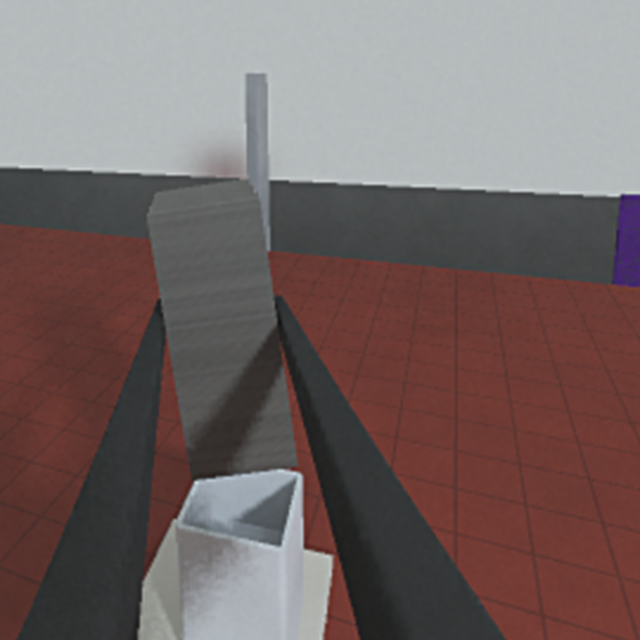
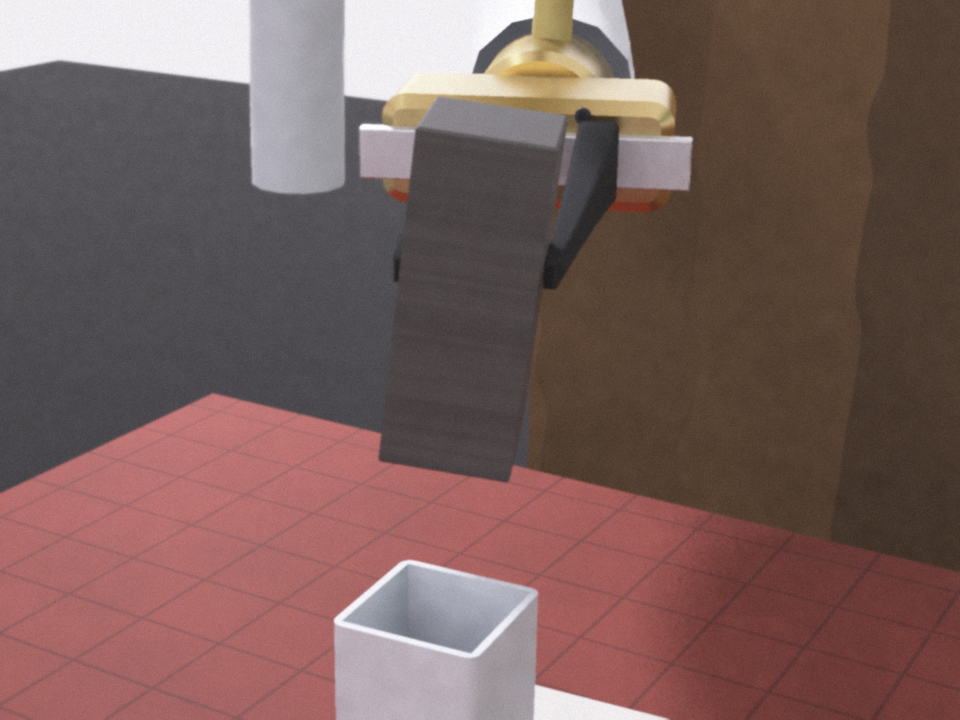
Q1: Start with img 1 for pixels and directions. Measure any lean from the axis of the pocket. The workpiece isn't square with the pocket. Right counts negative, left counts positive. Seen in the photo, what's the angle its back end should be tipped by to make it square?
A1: -7°
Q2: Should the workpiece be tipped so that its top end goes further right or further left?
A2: right
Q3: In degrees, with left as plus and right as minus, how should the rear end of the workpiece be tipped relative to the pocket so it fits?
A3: -7°
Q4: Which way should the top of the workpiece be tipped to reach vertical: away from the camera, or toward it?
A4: toward
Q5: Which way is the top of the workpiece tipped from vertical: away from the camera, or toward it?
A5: away
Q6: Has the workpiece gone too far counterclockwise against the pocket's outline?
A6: Yes
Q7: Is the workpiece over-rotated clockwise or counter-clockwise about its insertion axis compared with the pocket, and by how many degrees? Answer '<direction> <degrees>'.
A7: counter-clockwise 19
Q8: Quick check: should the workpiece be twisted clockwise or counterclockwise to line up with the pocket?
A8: clockwise
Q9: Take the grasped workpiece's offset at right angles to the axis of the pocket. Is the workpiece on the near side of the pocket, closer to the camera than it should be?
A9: Yes
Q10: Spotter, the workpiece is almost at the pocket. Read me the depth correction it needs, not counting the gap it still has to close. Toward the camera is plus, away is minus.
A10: -17.3 mm
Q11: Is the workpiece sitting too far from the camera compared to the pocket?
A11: No
